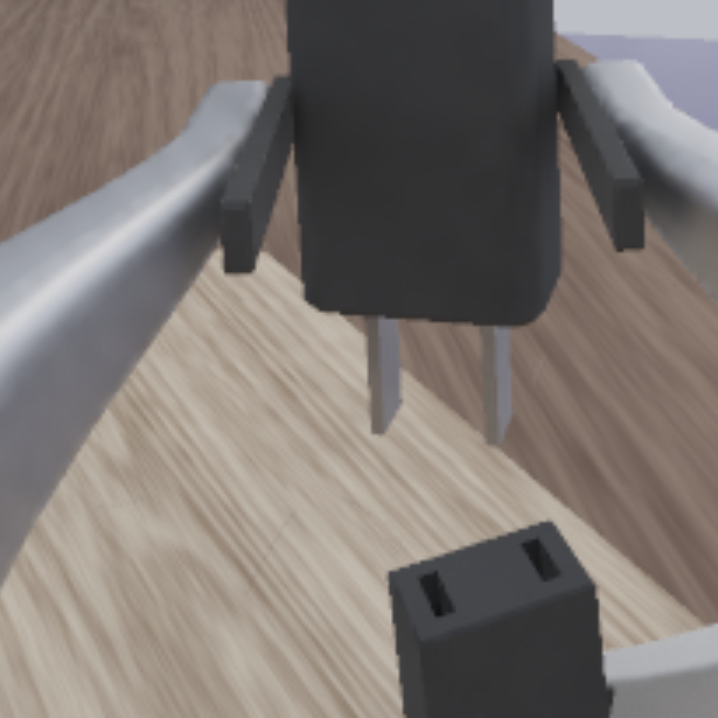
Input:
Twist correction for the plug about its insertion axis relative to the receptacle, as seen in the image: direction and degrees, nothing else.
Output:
counterclockwise 34°

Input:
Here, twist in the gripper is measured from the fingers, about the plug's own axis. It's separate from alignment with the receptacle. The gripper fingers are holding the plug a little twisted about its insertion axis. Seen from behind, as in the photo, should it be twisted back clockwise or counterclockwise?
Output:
Counterclockwise

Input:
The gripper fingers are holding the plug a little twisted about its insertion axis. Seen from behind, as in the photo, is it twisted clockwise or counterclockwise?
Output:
Clockwise

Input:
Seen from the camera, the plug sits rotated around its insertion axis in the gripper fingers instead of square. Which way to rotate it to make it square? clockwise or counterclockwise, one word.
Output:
counterclockwise

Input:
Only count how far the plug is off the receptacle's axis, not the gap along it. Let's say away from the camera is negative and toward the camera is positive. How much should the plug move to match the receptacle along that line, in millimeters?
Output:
-3.0 mm

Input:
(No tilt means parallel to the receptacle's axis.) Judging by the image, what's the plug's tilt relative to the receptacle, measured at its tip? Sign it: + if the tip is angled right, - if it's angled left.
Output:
-3°

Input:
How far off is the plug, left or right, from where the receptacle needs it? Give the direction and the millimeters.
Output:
3.4 mm left

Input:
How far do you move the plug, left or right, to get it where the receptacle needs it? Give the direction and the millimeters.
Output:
3.4 mm right

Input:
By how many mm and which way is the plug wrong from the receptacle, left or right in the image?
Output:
3.4 mm left
